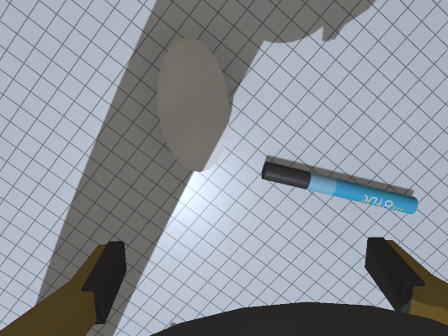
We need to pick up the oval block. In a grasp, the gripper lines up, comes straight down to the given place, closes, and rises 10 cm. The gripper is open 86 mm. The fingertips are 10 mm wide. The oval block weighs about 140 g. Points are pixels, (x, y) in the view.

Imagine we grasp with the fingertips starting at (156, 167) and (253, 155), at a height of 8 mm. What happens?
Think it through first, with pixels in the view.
Way in: clear.
The fingers overlap it by 27 mm from their tips.
They only catch its edge, so the first finger pushes it aside.
Answer: A finger catches its edge, and pushes it aside.
